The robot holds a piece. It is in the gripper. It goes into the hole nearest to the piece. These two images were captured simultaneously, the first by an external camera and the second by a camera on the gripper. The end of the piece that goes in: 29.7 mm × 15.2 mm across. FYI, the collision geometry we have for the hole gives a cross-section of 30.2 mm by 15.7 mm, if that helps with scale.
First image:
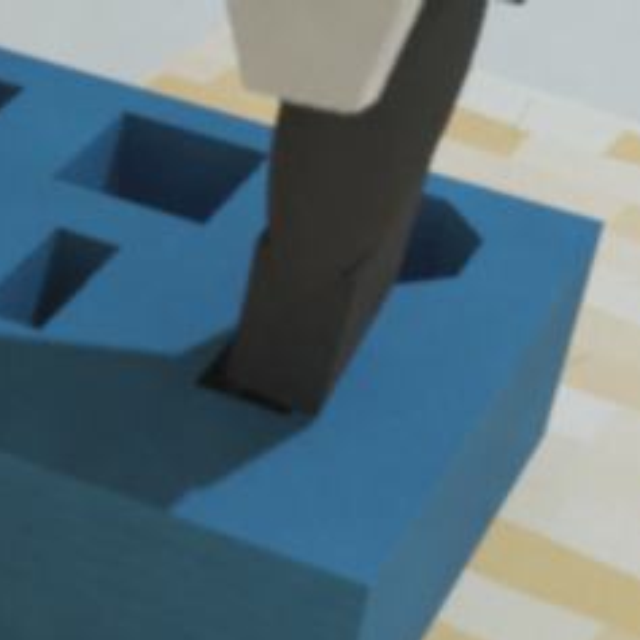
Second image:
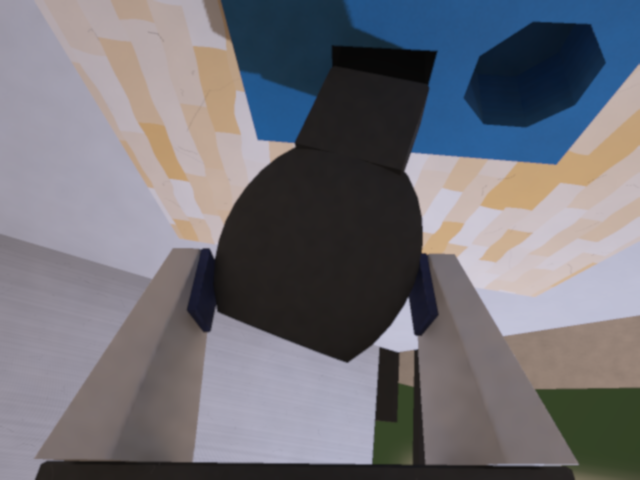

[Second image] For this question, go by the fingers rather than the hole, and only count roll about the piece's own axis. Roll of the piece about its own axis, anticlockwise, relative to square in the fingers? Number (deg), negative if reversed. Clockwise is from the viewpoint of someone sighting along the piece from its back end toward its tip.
7

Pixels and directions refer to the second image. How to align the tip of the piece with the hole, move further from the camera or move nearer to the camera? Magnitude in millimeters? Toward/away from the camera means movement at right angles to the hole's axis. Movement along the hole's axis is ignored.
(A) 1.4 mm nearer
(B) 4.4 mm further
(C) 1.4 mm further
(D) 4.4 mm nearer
D

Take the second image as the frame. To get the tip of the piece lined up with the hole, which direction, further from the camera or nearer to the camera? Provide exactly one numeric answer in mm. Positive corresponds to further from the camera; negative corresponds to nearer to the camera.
-4.4

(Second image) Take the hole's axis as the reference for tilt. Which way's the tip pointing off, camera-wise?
Toward the camera.

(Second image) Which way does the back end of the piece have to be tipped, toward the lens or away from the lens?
Toward the lens

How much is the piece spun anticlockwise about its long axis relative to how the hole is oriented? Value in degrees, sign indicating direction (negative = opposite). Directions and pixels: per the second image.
1

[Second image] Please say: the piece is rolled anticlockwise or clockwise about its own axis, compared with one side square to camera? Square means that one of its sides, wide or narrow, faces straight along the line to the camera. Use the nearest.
anticlockwise
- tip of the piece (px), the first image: (309, 338)
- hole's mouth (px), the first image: (278, 352)
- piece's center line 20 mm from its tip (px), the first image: (334, 245)
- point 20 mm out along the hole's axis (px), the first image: (297, 239)
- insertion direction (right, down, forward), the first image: [-0.04, 0.74, 0.67]
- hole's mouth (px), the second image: (380, 72)
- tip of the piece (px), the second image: (378, 94)
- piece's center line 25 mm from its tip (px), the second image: (352, 158)
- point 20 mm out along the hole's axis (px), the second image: (376, 118)
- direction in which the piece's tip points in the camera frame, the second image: [0.35, -0.87, 0.33]
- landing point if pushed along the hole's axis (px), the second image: (379, 85)
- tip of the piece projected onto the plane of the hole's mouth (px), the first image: (305, 360)
